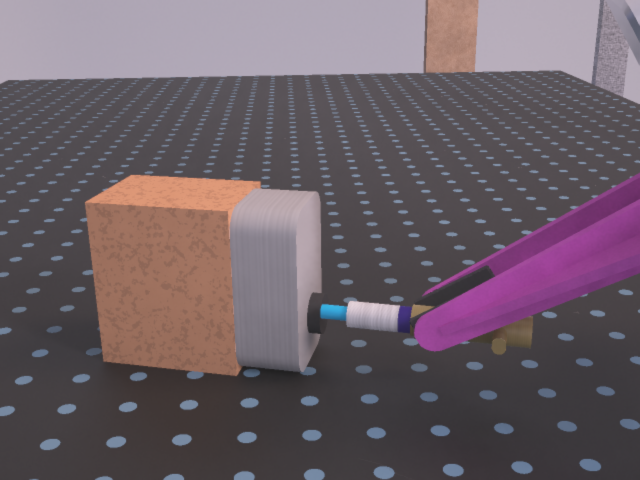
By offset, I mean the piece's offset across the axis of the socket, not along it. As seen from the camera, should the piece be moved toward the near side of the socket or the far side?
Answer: far
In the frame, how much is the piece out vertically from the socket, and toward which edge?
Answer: 1 mm, toward the top edge
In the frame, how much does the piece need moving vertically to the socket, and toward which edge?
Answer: 1 mm, toward the bottom edge
